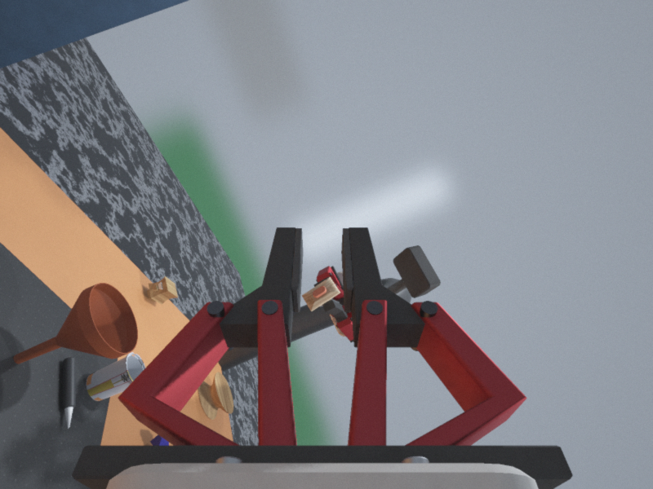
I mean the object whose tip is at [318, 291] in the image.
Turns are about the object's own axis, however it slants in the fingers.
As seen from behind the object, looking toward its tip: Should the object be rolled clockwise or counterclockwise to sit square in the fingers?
counterclockwise

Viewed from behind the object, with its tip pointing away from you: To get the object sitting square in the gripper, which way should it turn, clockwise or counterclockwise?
counterclockwise

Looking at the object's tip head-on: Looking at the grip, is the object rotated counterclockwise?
yes
